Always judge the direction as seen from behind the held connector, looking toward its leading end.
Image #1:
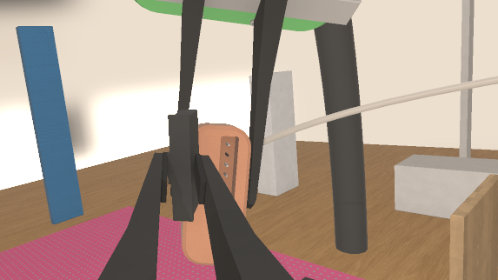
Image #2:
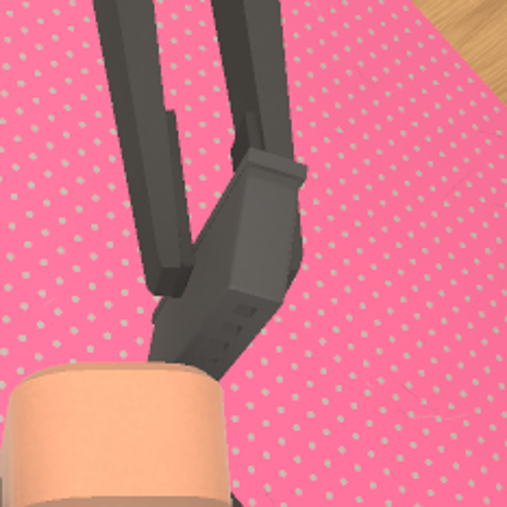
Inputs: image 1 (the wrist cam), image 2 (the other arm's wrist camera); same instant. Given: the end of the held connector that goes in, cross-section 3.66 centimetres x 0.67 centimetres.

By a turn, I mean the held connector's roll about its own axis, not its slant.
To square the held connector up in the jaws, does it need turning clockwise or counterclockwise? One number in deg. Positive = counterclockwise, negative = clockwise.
-6
